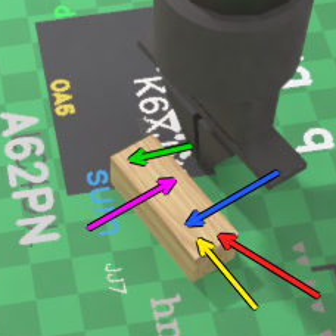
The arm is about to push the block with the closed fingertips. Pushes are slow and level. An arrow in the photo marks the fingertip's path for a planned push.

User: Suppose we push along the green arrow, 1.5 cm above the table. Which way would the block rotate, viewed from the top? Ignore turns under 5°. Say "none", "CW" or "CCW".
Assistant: CCW
